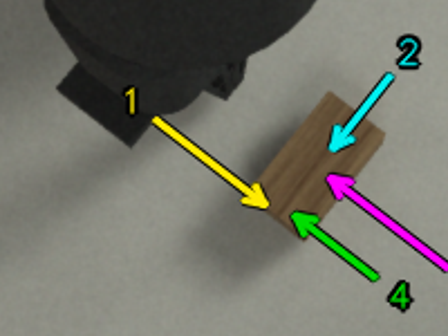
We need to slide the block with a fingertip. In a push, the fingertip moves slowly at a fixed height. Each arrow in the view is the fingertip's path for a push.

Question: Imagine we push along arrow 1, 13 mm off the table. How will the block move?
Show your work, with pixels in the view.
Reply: The push goes from [156, 120] to [264, 204].
In the view, it goes mostly right.
The center of mass is at [316, 167].
The push's line passes below the center of mass.
Pushing right, below the center of mass, turns it counterclockwise.
Answer: It slides, and turns counterclockwise by about 15° (seen from above).
